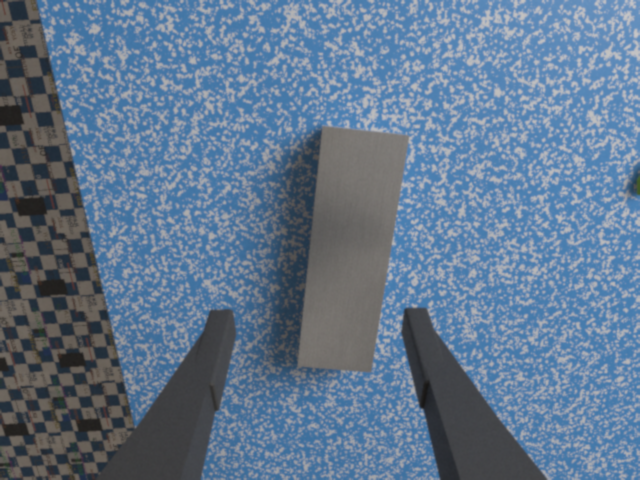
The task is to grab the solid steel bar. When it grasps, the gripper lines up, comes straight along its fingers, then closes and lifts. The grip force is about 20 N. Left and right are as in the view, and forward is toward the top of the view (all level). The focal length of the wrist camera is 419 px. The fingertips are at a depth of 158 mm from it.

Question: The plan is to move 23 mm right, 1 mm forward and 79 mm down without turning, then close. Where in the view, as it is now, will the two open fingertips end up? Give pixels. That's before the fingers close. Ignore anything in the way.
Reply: (303, 254) and (416, 253)

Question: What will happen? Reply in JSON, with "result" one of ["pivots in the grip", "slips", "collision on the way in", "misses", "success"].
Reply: {"result": "success"}

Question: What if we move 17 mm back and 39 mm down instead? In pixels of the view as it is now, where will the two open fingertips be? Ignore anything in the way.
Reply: (252, 314) and (384, 313)

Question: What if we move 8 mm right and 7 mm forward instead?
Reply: (255, 305) and (424, 303)

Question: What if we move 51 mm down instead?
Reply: (254, 273) and (382, 272)
